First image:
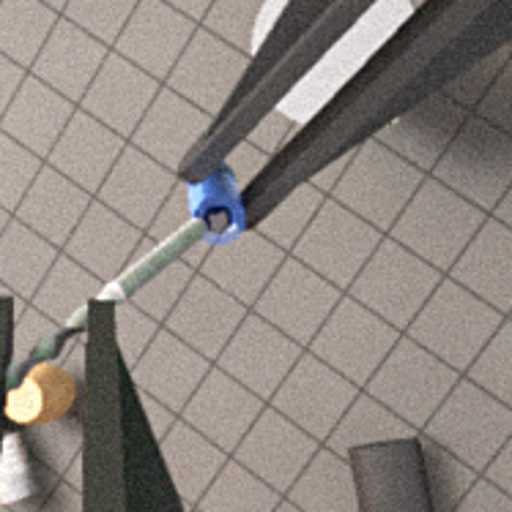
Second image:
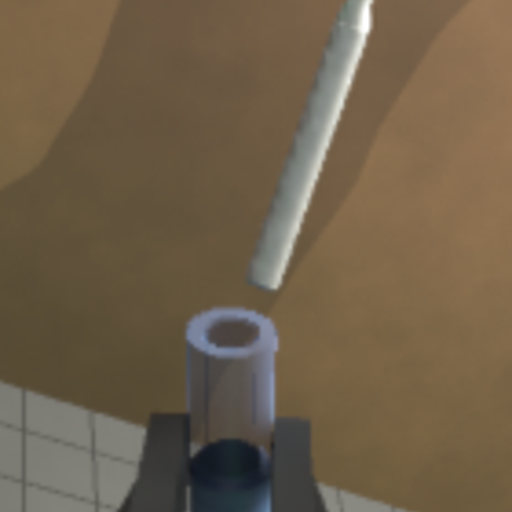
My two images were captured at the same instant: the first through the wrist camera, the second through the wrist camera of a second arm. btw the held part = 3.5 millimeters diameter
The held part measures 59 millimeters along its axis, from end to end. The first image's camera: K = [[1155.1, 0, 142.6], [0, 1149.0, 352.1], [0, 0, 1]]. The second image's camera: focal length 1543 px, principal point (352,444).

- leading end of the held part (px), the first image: (199,226)
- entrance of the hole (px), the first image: (218,220)
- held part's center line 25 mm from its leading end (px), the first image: (120,291)
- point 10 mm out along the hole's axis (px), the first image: (222,239)
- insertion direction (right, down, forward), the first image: [0.00, -0.41, 0.91]
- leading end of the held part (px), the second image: (259,286)
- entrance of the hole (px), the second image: (231,332)
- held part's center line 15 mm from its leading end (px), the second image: (310,141)
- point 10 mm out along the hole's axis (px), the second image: (231,244)
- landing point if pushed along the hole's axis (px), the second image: (259,322)
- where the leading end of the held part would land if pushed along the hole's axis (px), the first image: (198,218)
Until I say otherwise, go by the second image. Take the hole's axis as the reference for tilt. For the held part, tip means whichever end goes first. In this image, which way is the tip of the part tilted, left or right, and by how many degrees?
Left, 18.6 degrees
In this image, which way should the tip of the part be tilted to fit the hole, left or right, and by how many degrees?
Right, 18.6 degrees
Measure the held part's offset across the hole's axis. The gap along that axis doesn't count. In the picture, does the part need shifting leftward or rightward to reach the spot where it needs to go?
It needs shifting leftward.
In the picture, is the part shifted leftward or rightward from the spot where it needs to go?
It's shifted rightward.
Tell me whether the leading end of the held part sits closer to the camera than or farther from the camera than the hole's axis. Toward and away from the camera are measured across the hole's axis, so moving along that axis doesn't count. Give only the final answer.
farther
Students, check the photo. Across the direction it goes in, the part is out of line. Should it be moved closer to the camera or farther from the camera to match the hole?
Closer
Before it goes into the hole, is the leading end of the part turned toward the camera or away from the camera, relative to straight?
toward
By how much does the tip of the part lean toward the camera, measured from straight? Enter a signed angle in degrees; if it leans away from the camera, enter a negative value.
25.7°
